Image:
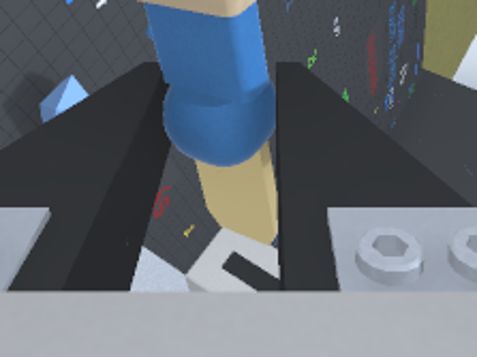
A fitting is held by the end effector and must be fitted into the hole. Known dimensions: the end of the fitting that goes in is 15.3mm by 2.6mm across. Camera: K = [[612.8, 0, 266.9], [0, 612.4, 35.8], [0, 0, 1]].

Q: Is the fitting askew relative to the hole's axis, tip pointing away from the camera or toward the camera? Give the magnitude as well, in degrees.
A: 15° toward
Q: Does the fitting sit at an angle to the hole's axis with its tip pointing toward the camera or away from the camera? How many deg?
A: 15° toward
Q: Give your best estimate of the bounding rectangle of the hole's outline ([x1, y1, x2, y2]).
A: [220, 250, 298, 310]
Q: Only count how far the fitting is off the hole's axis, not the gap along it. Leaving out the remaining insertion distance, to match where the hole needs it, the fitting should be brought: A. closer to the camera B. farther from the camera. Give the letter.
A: B
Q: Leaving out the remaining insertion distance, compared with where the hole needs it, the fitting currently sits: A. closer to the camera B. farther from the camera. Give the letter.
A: A
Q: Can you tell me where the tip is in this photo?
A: (246, 232)
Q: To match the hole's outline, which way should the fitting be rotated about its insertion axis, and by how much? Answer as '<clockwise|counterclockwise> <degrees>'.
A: clockwise 3
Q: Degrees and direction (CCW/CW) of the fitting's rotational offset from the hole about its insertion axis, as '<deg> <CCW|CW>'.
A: 3 CCW
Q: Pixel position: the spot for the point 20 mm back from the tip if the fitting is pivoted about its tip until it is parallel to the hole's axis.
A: (238, 173)
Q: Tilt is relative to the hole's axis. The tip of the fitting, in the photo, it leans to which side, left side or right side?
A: right
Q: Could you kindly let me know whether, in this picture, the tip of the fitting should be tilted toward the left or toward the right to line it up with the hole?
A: The tip should be tilted toward the left.
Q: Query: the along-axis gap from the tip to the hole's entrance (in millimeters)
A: 23.4
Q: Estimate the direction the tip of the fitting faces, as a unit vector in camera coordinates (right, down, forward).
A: [0.13, 0.86, 0.50]
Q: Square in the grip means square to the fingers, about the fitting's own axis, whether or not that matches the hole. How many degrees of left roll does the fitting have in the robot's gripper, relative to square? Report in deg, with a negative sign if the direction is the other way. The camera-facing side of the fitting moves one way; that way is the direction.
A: 32
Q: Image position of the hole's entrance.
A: (259, 279)
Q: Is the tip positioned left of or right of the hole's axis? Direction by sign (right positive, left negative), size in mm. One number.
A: -1.1
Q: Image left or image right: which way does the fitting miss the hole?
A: Image left
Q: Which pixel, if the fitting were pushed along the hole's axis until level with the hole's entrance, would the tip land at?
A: (254, 285)
